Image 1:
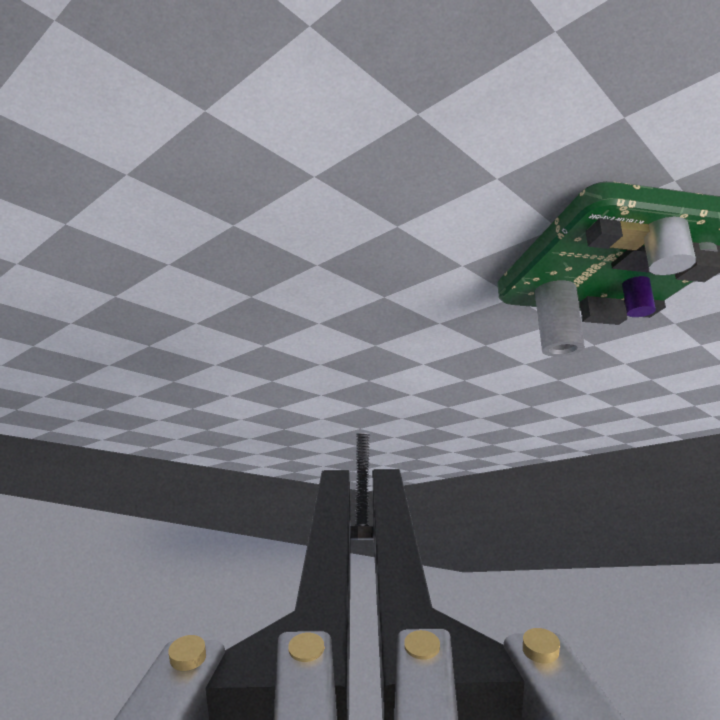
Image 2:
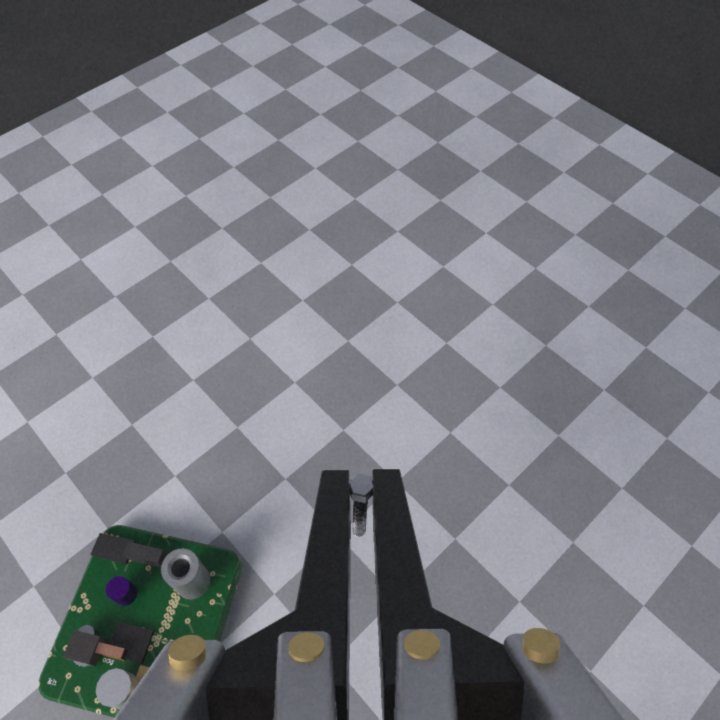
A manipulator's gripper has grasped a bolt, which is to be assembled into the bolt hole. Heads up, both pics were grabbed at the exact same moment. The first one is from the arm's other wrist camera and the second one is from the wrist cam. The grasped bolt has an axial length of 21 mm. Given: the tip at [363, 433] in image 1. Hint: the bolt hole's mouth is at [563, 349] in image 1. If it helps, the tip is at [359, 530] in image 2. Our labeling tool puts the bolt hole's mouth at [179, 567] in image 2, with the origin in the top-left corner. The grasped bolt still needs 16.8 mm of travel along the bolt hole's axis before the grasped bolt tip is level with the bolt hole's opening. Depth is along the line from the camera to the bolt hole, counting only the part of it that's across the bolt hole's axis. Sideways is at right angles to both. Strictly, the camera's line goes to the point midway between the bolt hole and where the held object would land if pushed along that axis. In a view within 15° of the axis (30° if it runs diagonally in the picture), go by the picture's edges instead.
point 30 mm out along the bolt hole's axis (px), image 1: [582, 491]
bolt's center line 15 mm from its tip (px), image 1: [362, 507]
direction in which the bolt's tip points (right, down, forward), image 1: [0.01, -0.97, 0.23]
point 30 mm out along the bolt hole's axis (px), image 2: [144, 527]
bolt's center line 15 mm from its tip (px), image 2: [360, 499]
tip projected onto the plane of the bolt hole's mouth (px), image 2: [359, 552]
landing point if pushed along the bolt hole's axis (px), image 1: [361, 357]
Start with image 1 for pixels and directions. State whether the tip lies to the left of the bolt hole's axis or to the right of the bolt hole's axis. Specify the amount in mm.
43 mm left
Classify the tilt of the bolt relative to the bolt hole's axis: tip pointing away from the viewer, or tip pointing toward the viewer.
toward
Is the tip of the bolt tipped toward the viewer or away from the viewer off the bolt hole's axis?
toward
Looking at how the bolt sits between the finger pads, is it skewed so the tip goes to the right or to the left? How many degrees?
2 degrees right
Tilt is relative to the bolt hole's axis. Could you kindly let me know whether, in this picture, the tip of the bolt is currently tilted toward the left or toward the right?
The tip is tilted toward the right.
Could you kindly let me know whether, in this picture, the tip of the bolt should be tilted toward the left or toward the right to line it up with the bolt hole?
The tip should be tilted toward the left.
